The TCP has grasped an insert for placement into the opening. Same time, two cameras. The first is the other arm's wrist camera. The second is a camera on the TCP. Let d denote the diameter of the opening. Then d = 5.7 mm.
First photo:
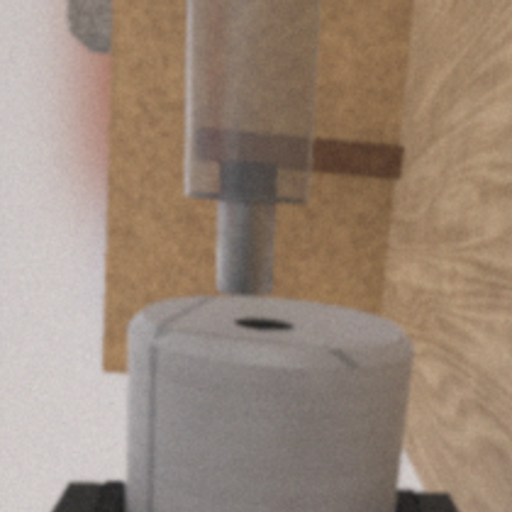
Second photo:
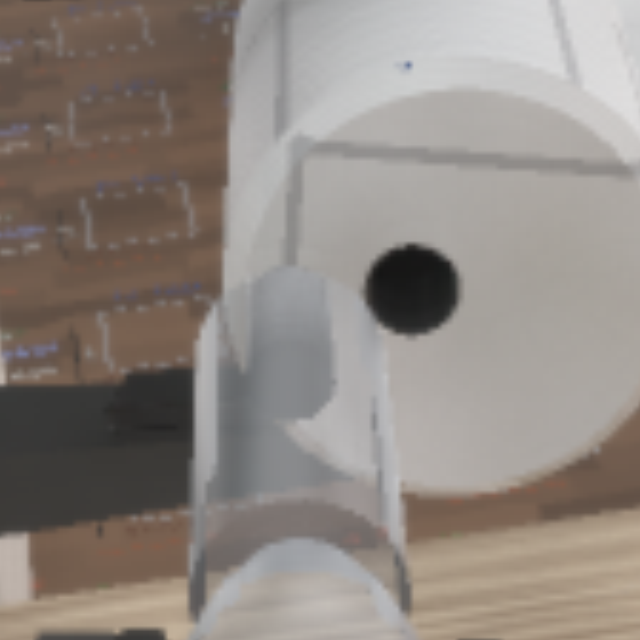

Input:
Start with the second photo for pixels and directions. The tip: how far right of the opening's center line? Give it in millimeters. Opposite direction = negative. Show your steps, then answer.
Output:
Tip at (288,304), opening at (412,290)
Gap along the axis ≈ 4.3 mm
Pushed straight in, it lands at (288,275)
Its miss has a component of 123.2 px left
Scale that way ≈ 15.73 px/mm
Offset = 123.2 / 15.73 = 7.8 mm
Answer: -7.8
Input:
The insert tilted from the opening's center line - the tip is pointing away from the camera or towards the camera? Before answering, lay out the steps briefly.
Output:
If it were straight, the insert would be seen about 24° from end-on
It's seen about 23° from end-on
Its back end leans 24 - 23 = 1° towards the camera, so its tip points away from the camera
Answer: away
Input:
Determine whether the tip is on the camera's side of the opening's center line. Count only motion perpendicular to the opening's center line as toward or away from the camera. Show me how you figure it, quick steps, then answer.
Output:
The second photo: tip at (288,304), opening at (412,290)
The first photo: tip at (244,291), opening at (264,324)
Let g be the gap along the axis, d the offset away from the second photo's camera, and s the offset to the right in the second photo
s ≈ -7.8 mm
In the second photo it looks 0.0 mm out along the axis: 0.41 g + 0.91 d + 0.05 s = 0.0
In the first photo it looks 2.8 mm out along the axis: 0.98 g - 0.01 d + 0.19 s = 2.8
Solving: g = 4.4 mm, d = -1.5 mm
Answer: yes
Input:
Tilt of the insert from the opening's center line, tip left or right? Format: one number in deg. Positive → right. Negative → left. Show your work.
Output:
Tip at (288,304)
30 mm back along its center line: (297,531)
If it were straight, that would be at (289,544)
The difference has a component of 8.9 px right
At about 19.01 px/mm, that's 8.9 / 19.01 = 0.5 mm
Its back end leans asin(0.5 / 30) = 1° that way, so its tip points left
Answer: -1
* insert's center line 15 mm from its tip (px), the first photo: (250,116)
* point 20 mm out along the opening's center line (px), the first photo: (278,109)
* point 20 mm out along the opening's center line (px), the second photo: (426,436)
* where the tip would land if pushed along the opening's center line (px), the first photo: (241,338)
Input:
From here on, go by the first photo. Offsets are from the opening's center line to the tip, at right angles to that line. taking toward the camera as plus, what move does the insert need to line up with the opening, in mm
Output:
-7.7 mm
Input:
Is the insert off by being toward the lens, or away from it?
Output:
Toward the lens, 7.7 mm.
